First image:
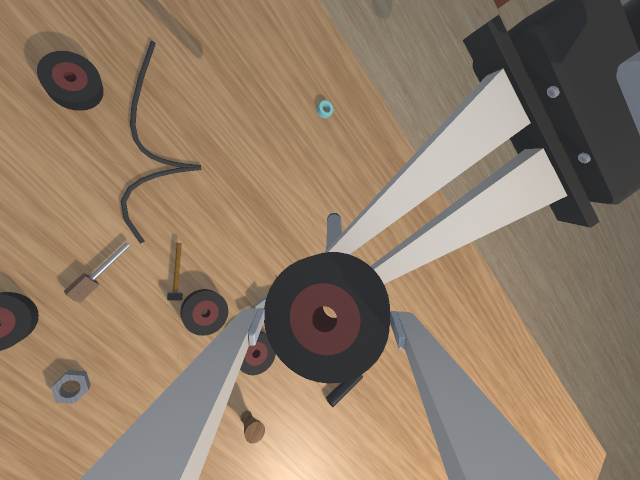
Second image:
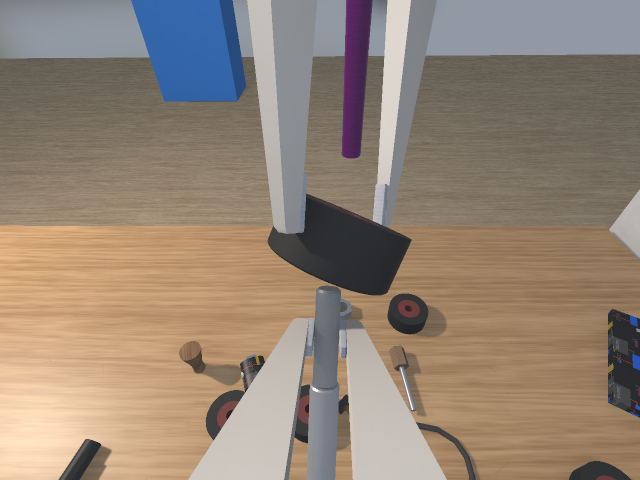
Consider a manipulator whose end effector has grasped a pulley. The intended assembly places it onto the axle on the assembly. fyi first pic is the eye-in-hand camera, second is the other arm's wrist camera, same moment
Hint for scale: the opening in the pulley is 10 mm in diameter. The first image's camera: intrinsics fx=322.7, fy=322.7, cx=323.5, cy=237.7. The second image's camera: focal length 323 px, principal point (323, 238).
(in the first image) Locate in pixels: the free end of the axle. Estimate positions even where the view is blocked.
(336, 293)
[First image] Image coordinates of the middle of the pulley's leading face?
(333, 306)
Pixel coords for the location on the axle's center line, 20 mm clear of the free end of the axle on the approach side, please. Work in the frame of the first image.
(337, 317)
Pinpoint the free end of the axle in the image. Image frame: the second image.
(328, 288)
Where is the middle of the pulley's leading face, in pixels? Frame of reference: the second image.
(327, 265)
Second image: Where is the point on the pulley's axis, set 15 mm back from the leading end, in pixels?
(342, 229)
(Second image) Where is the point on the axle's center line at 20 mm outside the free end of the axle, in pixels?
(330, 235)
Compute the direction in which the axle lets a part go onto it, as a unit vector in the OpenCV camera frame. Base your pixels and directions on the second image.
[-0.04, 0.99, 0.11]
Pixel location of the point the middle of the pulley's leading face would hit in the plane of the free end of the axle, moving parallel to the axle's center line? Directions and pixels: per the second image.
(326, 286)
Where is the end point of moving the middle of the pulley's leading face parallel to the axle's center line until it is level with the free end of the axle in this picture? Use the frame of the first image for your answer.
(333, 297)
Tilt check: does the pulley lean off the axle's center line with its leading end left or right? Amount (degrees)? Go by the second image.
21° left
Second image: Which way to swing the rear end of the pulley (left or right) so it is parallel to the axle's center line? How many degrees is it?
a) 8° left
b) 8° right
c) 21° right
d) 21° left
d
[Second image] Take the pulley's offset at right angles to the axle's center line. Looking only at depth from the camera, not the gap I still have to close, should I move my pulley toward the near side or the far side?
Toward the near side.
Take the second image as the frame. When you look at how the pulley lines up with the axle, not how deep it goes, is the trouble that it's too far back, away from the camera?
Yes
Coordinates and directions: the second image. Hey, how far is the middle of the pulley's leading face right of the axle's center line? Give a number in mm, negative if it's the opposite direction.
-0.8
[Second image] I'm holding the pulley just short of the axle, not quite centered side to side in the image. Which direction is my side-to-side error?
Leftward.
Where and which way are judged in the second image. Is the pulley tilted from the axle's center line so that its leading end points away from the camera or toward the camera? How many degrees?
2° away
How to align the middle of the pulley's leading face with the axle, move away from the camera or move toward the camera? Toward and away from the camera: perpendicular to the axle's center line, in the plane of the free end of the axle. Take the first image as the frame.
Toward
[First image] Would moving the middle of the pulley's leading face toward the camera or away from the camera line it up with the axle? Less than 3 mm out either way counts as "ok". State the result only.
ok
